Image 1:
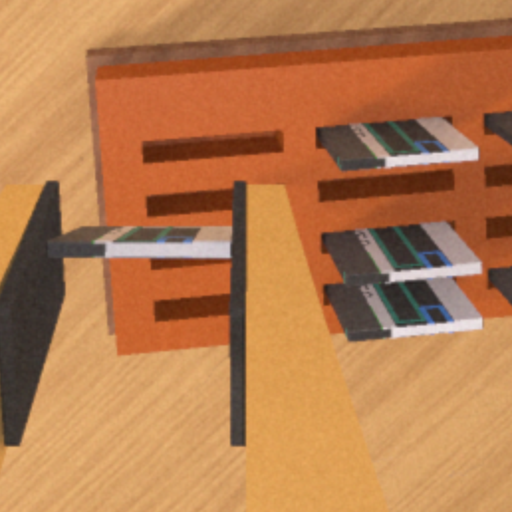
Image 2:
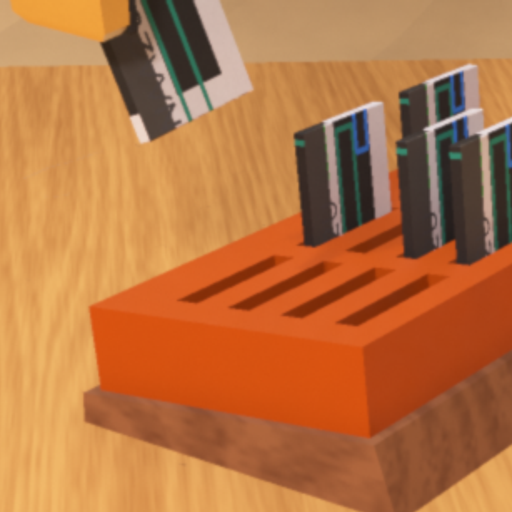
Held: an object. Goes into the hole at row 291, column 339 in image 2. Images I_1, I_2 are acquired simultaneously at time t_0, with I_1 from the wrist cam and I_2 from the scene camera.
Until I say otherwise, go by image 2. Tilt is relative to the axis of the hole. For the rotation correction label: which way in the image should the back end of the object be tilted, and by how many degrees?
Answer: Right, 15°

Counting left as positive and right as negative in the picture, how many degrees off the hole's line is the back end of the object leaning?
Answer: 15°

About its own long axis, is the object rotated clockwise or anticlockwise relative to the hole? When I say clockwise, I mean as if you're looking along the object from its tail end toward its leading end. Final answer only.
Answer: clockwise

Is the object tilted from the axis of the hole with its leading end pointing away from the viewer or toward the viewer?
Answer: toward
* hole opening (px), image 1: (220, 253)
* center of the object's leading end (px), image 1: (159, 232)
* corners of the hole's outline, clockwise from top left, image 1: (149, 248), (288, 235), (289, 257), (150, 270)
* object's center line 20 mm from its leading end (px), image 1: (147, 242)
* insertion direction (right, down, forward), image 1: [-0.11, -0.16, 0.98]
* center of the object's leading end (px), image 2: (198, 116)
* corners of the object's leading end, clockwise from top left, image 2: (141, 144), (244, 92), (253, 90), (150, 142)
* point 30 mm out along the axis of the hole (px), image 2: (322, 101)
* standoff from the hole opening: 2.93 cm
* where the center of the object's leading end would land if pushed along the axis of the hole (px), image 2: (220, 302)
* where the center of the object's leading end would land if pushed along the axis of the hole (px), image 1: (154, 179)
